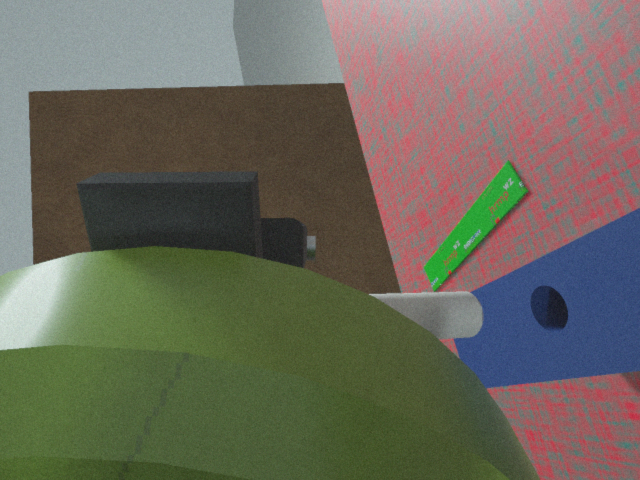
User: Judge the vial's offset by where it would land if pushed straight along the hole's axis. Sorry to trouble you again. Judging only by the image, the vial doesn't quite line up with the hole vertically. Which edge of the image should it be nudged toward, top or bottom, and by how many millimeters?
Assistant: Bottom, 3.2 mm

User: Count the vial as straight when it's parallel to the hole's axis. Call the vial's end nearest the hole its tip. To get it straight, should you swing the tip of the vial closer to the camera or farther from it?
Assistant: closer

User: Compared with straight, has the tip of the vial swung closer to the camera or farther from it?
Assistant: farther

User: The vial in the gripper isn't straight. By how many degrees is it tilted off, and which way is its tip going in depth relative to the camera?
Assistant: 6°, tip away from the camera

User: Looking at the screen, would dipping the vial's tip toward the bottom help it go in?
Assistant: No

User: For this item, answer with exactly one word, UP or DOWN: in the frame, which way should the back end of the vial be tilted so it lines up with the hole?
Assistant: DOWN

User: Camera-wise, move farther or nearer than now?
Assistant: Nearer
